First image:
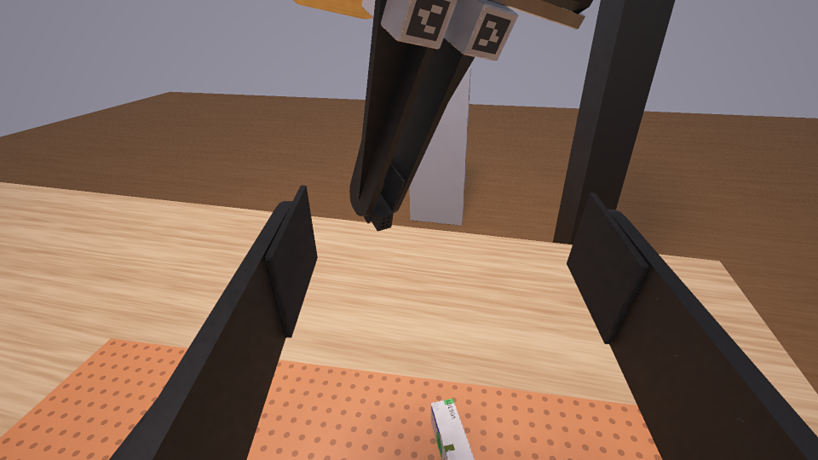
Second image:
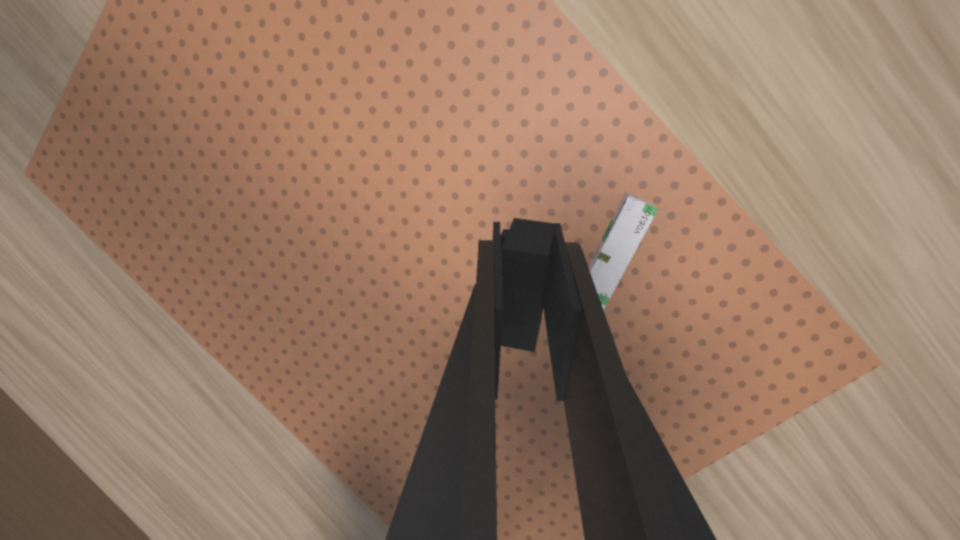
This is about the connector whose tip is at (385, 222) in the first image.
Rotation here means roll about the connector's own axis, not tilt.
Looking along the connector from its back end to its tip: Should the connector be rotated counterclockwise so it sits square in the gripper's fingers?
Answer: yes

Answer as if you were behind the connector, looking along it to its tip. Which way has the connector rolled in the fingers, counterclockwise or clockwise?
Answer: clockwise

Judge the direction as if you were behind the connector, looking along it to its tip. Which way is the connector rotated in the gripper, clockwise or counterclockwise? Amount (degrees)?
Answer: 13 degrees clockwise

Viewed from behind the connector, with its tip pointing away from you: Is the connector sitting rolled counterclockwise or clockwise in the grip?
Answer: clockwise

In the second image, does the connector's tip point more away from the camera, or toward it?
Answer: away
